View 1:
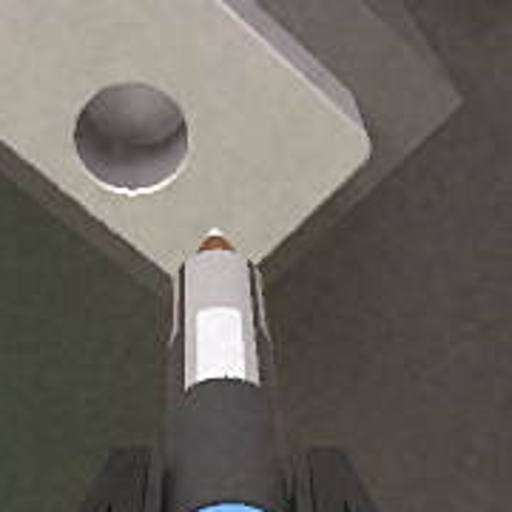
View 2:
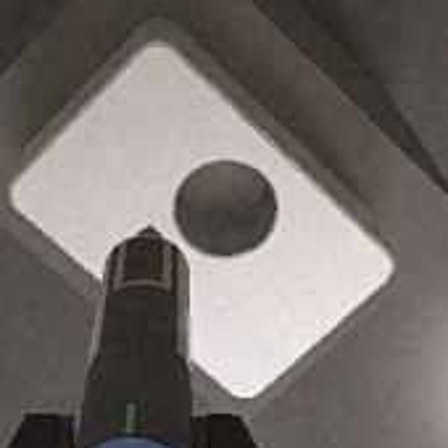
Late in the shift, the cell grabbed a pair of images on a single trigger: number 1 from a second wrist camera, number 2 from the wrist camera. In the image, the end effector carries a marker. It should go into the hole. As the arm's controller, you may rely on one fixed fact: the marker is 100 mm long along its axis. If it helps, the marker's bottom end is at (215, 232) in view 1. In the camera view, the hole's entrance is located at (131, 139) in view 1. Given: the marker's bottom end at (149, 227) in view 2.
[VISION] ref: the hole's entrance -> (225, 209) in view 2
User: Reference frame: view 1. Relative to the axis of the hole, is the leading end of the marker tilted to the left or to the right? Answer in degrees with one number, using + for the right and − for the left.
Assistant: 0

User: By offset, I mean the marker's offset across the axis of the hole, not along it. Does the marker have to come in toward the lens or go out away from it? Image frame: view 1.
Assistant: in
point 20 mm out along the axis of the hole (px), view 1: (126, 176)
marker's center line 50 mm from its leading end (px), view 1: (221, 374)
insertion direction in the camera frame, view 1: [-0.06, -0.42, 0.91]
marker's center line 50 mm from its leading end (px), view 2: (141, 341)
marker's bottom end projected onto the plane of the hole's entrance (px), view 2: (153, 178)
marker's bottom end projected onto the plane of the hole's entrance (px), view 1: (212, 171)
